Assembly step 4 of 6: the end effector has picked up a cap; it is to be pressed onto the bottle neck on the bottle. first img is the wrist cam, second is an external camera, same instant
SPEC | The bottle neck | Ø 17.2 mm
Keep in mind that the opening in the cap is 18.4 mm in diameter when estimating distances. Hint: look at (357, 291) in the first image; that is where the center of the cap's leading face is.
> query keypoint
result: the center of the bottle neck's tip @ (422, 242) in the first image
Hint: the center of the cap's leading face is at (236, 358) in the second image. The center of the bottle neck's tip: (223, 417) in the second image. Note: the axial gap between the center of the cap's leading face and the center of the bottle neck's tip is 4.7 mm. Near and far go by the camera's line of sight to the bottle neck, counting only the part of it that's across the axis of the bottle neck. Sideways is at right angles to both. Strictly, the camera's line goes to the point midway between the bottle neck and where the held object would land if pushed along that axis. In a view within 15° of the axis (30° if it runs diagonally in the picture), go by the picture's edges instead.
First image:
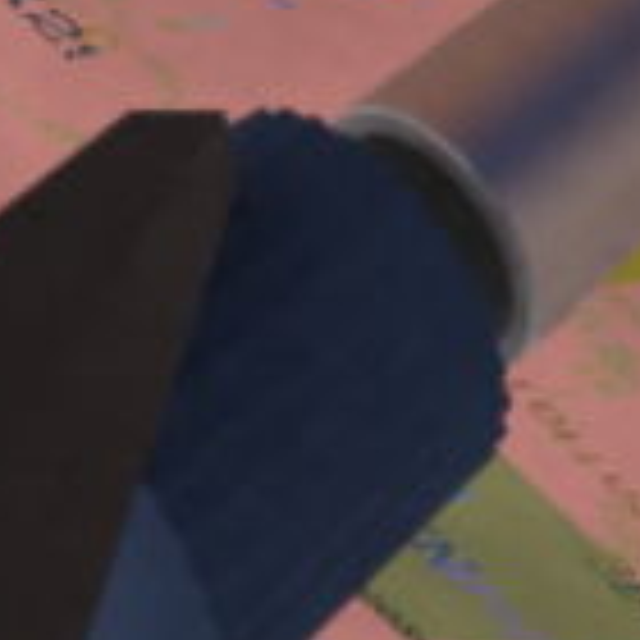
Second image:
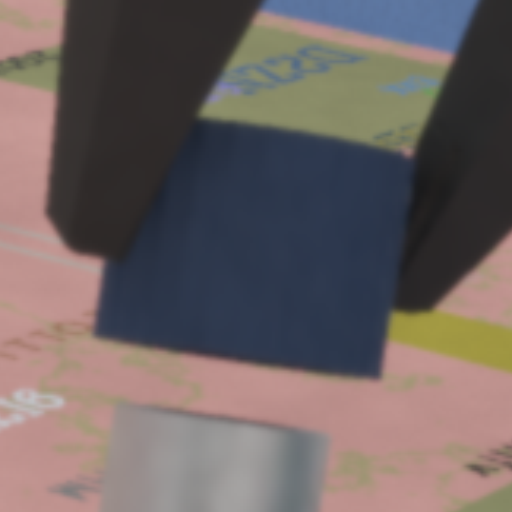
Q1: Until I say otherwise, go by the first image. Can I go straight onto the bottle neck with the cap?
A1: Yes. It's lined up and straight, so slide it straight on.
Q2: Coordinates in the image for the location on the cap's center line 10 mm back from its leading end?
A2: (201, 423)
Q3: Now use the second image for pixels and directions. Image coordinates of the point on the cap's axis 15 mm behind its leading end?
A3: (265, 168)
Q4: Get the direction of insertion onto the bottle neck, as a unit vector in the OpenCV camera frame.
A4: [-0.15, 0.99, 0.05]
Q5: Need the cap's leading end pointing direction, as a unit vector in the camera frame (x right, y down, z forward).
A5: [-0.15, 0.99, 0.05]
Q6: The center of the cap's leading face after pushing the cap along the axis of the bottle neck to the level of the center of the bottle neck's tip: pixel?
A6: (227, 417)
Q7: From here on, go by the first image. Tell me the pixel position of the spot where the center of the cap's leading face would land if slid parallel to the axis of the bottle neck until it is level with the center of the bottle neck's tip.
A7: (422, 237)
